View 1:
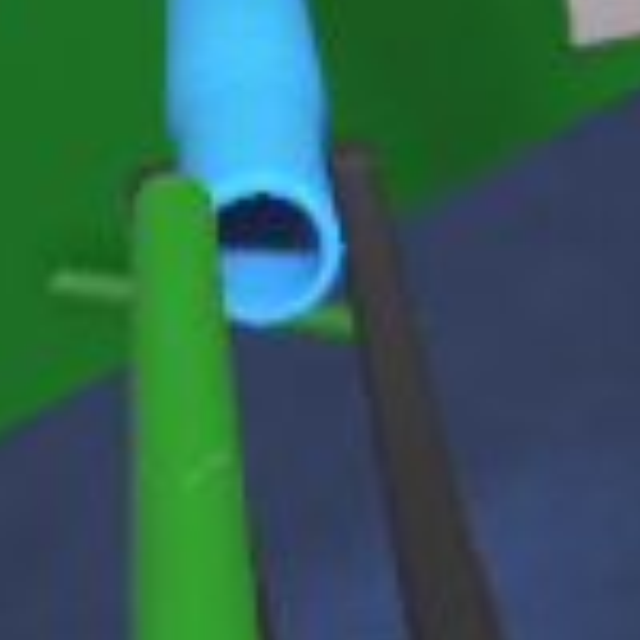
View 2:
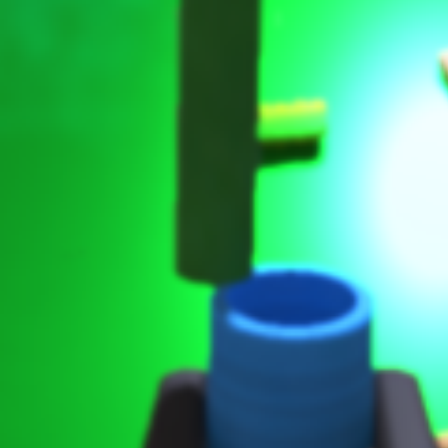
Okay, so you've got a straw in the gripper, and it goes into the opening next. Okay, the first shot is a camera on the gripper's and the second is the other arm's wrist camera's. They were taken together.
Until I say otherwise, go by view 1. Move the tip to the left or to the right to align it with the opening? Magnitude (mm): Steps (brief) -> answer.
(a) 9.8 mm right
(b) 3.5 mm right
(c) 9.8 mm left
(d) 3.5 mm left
Tip at (173, 212), opening at (261, 252)
Gap along the axis ≈ 0.3 mm
Pushed straight in, it lands at (173, 211)
Its miss has a component of 85.0 px to the left
Scale that way ≈ 8.71 px/mm
Offset = 85.0 / 8.71 = 9.8 mm
So: a
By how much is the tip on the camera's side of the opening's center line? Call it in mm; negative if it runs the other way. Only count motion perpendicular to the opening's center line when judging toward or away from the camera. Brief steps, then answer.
View 1: tip at (173, 212), opening at (261, 252)
View 2: tip at (214, 268), opening at (292, 297)
Let g be the gap along the axis, d the offset away from view 1's camera, and s the offset to the right in view 1
s ≈ -9.8 mm
In view 1 it looks -5.6 mm out along the axis: 0.41 g + 0.91 d + 0.05 s = -5.6
In view 2 it looks 3.1 mm out along the axis: 0.91 g - 0.42 d - 0.04 s = 3.1
Solving: g = 0.3 mm, d = -5.8 mm
So: +5.8
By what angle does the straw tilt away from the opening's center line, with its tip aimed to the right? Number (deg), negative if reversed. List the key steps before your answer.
Tip at (173, 212)
50 mm back along its center line: (184, 434)
If it were straight, that would be at (175, 429)
The difference has a component of 9.3 px to the right
At about 10.99 px/mm, that's 9.3 / 10.99 = 0.8 mm
Its rear end leans asin(0.8 / 50) = 1° that way, so its tip points to the left
So: -1
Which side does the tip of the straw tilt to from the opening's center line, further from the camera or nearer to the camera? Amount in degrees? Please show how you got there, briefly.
If it were straight, the straw would be seen about 23° from end-on
It's seen about 24° from end-on
Its rear end leans 24 - 23 = 1° further from the camera, so its tip points nearer to the camera
So: Nearer, 1°
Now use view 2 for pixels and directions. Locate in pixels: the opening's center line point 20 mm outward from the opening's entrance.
(295, 122)
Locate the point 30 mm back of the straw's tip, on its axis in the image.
(220, 16)
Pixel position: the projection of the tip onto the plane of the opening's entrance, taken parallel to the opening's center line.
(214, 270)
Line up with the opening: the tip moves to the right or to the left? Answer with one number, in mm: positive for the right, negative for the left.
+8.8
